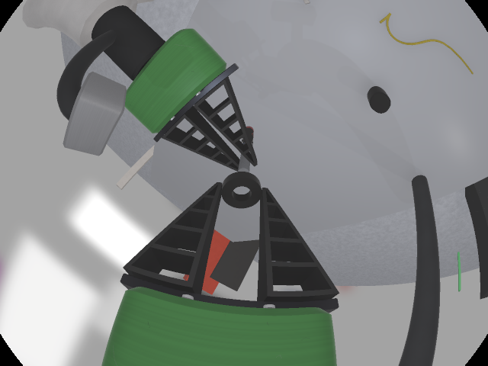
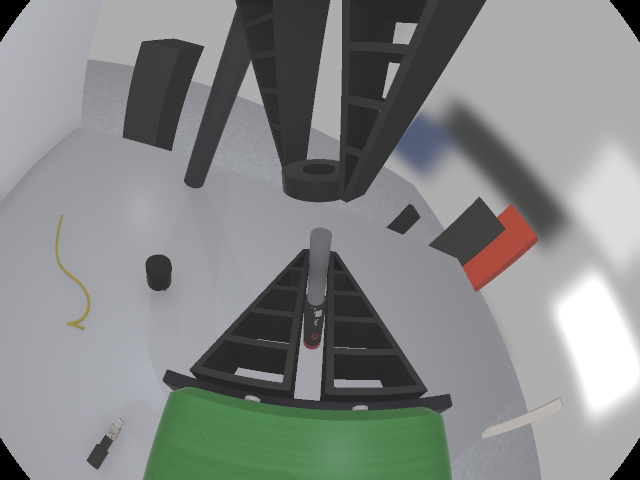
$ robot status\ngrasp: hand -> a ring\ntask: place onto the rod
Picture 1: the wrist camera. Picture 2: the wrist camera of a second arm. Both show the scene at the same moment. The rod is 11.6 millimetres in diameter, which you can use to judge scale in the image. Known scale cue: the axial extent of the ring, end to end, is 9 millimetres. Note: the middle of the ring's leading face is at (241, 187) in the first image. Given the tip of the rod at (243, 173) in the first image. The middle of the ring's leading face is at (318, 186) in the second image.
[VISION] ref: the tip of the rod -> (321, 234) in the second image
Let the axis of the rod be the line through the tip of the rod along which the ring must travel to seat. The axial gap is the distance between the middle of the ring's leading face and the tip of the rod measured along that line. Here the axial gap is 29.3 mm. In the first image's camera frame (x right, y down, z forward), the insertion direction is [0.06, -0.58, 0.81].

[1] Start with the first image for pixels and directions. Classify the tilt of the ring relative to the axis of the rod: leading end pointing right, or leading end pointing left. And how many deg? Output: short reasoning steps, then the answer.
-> Leading end at (241, 187)
10 mm back along its center line: (241, 195)
If it were straight, that would be at (240, 195)
The difference has a component of 1.2 px right
At about 1.26 px/mm, that's 1.2 / 1.26 = 1.0 mm
Its rear end leans asin(1.0 / 10) = 6° that way, so its leading end points left
=> 6° left
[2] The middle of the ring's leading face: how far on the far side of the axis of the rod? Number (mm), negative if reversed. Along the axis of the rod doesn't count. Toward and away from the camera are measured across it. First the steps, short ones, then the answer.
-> The first image: leading end at (241, 187), rod at (243, 173)
The second image: leading end at (318, 186), rod at (321, 234)
Let g be the gap along the axis, d the offset away from the first image's camera, and s the offset to the right in the first image
s ≈ -0.2 mm
In the first image it looks 12.2 mm out along the axis: 0.54 g + 0.84 d = 12.2
In the second image it looks 21.1 mm out along the axis: 0.79 g + 0.44 d + 0.42 s = 21.1
Solving: g = 29.2 mm, d = -4.2 mm
=> -4.2
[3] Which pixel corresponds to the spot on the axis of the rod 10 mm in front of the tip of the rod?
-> (242, 178)
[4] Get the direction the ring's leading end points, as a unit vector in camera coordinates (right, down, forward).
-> [-0.03, -0.59, 0.80]
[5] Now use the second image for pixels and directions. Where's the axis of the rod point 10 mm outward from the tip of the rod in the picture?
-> (322, 218)
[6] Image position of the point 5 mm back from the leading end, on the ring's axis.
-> (318, 176)
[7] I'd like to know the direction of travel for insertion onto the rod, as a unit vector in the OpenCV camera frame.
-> [-0.06, 0.77, 0.63]
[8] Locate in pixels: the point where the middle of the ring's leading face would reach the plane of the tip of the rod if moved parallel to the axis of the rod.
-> (315, 237)
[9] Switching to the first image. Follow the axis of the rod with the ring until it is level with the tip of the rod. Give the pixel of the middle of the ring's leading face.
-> (243, 169)
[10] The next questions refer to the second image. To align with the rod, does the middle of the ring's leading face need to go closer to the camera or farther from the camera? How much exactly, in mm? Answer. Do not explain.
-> 3.3 mm farther
